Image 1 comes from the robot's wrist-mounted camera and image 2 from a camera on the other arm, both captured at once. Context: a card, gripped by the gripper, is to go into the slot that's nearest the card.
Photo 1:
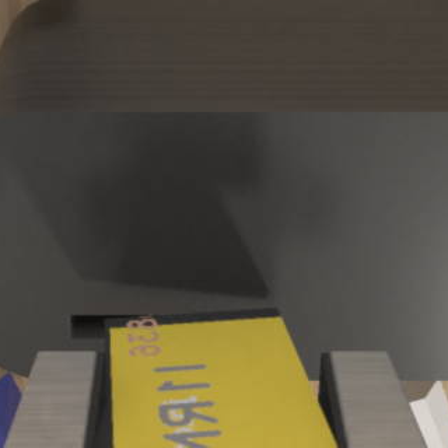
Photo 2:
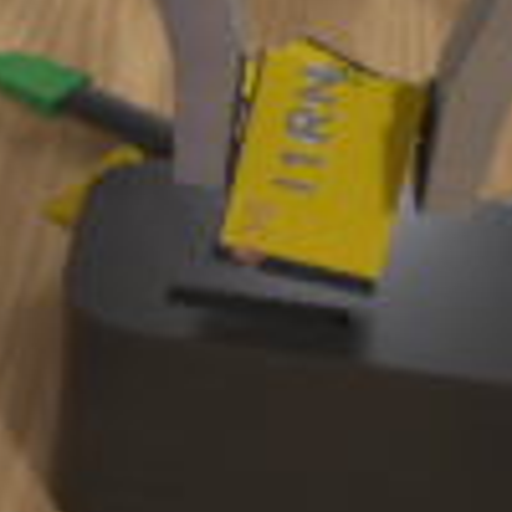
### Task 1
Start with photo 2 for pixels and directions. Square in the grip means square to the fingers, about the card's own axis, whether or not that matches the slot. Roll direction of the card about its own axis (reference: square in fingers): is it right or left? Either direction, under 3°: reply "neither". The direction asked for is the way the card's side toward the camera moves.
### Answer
neither
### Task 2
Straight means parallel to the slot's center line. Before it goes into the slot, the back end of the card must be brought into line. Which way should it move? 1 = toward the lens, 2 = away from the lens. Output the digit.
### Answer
1
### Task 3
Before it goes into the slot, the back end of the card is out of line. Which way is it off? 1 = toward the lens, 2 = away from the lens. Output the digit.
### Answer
2
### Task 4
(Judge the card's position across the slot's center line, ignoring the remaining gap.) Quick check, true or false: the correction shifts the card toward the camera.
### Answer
True
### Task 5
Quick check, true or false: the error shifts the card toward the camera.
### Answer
False
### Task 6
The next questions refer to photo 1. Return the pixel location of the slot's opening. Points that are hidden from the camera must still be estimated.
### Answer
(161, 328)
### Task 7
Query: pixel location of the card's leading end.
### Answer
(191, 319)
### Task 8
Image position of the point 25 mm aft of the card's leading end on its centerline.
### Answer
(216, 429)
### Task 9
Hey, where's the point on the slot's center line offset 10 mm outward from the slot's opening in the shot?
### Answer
(159, 383)
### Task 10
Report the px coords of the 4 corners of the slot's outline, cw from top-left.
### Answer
(69, 316), (254, 316), (253, 340), (71, 340)
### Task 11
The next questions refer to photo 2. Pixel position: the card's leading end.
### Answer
(291, 276)
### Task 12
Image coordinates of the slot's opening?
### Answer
(258, 305)
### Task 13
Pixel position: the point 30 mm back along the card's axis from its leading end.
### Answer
(341, 81)
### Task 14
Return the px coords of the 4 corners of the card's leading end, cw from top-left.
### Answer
(210, 255), (371, 292), (372, 297), (210, 260)
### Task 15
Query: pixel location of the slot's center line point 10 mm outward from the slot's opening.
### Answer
(265, 248)
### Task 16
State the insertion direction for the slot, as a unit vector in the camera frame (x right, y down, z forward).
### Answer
[-0.07, 0.86, 0.51]
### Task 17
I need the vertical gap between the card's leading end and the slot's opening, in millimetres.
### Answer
2.8 mm
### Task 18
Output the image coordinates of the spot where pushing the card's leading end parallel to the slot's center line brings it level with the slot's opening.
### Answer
(288, 291)
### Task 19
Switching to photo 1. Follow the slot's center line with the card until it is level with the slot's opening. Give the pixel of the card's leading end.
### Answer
(191, 305)
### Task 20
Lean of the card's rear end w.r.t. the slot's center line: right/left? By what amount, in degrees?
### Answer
Right, 6°
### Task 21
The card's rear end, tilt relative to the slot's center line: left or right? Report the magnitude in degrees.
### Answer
Right, 6°
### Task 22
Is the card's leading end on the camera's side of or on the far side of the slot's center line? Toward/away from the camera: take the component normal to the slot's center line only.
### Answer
Camera's side
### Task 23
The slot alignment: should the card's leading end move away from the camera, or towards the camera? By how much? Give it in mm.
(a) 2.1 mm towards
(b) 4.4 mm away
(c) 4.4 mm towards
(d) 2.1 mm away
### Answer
b
